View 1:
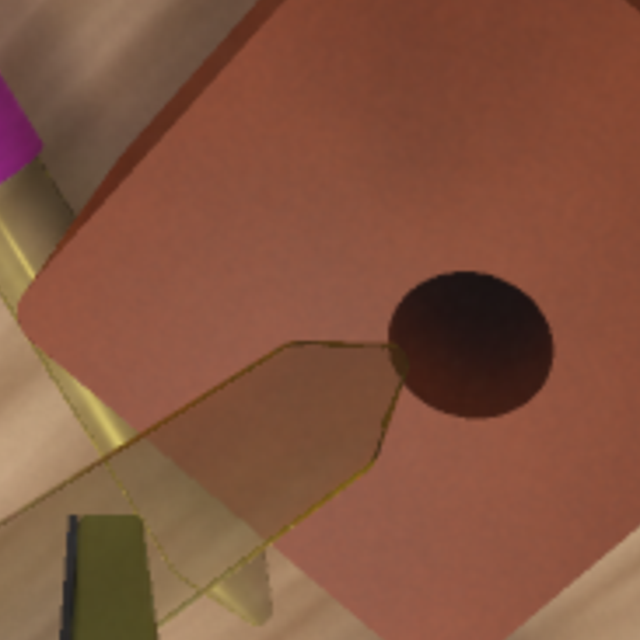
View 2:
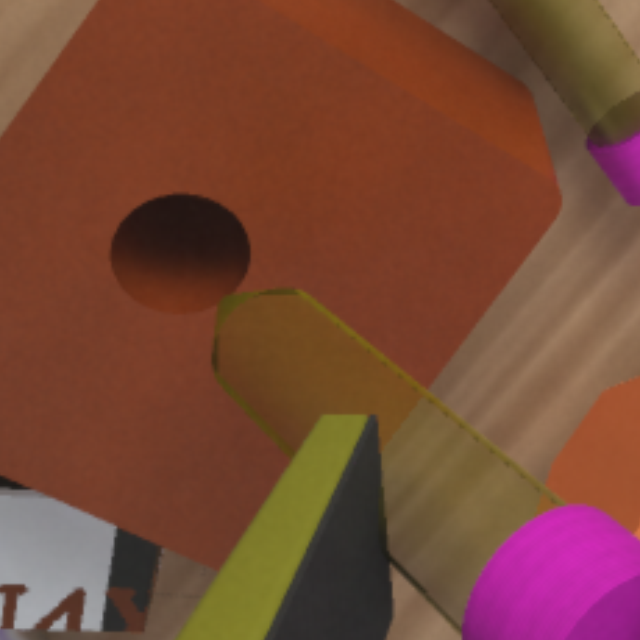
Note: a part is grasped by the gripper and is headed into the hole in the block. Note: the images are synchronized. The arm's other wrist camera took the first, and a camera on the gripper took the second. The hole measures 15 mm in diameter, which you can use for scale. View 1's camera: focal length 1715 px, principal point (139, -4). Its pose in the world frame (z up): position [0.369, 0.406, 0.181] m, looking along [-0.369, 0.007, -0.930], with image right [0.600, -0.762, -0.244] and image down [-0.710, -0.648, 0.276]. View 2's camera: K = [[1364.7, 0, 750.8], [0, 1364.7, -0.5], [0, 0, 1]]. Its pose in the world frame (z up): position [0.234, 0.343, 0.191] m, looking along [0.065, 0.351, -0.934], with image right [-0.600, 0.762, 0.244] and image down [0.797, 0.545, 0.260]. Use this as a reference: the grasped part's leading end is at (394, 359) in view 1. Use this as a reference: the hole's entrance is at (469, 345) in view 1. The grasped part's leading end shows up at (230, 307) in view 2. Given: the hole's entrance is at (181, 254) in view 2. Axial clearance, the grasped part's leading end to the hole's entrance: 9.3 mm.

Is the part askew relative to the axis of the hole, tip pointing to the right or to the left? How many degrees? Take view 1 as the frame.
27 degrees right
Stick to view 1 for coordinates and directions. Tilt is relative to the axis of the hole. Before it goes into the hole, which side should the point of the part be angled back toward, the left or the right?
It should be angled back toward the left.
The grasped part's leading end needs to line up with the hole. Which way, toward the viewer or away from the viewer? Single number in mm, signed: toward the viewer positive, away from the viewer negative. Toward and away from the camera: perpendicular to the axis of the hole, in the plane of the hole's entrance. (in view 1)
-2.0
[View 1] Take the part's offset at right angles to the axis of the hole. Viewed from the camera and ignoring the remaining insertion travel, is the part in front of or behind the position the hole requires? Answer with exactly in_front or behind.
in_front
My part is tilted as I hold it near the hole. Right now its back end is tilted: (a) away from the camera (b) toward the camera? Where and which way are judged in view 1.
a
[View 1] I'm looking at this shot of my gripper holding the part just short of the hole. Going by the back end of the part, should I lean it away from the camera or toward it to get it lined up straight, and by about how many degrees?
Toward the camera, 4°
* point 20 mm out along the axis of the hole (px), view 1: (453, 461)
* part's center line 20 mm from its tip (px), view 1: (253, 456)
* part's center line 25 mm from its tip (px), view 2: (329, 398)
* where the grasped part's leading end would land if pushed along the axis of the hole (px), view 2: (239, 269)
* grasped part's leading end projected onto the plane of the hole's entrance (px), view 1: (404, 312)
